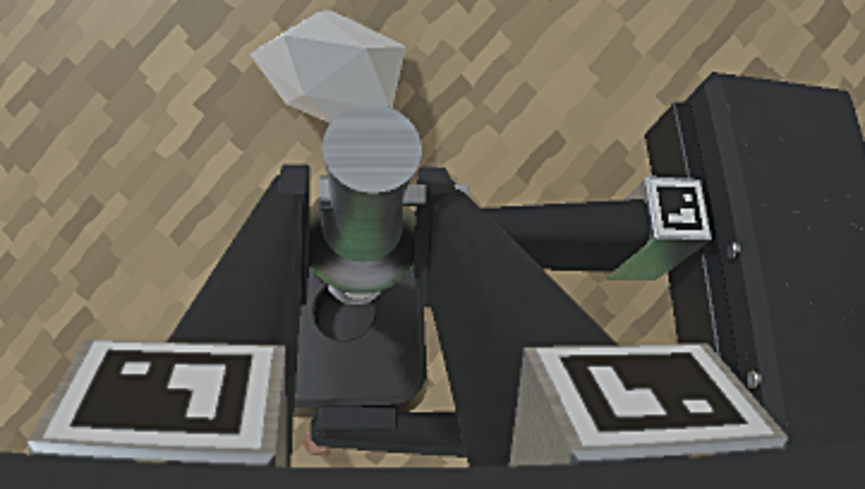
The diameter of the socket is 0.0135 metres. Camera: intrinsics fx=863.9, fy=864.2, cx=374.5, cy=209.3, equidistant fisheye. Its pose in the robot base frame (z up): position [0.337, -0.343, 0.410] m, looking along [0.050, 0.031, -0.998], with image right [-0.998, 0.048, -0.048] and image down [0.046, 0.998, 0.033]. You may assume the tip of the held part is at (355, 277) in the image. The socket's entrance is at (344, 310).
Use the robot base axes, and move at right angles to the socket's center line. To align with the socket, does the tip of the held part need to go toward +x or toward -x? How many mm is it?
+x, 3.5 mm
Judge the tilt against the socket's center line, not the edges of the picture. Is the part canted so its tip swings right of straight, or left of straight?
Left
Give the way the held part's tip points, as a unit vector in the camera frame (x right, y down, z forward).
[-0.06, 0.39, 0.92]
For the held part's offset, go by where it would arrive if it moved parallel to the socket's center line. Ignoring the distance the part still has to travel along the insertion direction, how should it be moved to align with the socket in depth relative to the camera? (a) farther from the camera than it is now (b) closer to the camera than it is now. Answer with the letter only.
b
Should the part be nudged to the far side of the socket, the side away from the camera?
No
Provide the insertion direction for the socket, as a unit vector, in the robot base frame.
[0.00, 0.42, -0.91]
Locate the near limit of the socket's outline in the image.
(352, 338)
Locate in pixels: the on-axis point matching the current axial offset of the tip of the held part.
(338, 293)
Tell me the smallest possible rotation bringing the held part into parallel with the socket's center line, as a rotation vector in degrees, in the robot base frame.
[0, 7, 3]
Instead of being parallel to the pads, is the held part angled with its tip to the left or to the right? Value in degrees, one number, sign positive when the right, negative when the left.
0
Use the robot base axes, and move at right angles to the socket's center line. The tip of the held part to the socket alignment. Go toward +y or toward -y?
+y
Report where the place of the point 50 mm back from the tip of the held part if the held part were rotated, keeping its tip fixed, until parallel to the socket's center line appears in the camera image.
(328, 174)
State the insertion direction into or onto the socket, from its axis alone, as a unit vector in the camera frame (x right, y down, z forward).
[0.06, 0.39, 0.92]
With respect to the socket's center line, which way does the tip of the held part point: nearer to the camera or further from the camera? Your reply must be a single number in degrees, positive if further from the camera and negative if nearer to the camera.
2
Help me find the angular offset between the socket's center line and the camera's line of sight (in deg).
17°
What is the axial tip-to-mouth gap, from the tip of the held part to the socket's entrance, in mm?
12.3 mm
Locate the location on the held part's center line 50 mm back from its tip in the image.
(368, 175)
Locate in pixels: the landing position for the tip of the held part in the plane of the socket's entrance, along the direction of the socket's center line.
(360, 295)
